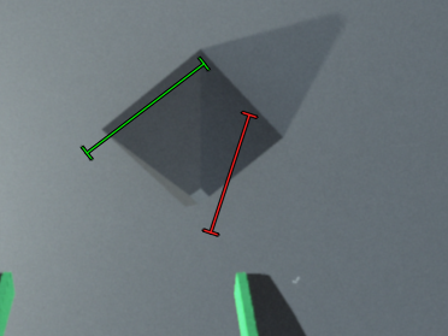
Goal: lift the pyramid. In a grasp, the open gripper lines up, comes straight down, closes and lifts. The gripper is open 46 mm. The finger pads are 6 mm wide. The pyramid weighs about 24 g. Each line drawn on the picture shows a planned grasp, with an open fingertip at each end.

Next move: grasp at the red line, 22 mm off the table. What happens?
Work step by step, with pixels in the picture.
Open fingertips: (210, 232) and (249, 114)
Way in: clear.
The fingers overlap it by 8 mm from their tips.
They meet a corner or a slope.
That's too steep for friction to hold.
Answer: It slips out of the fingers as they lift.
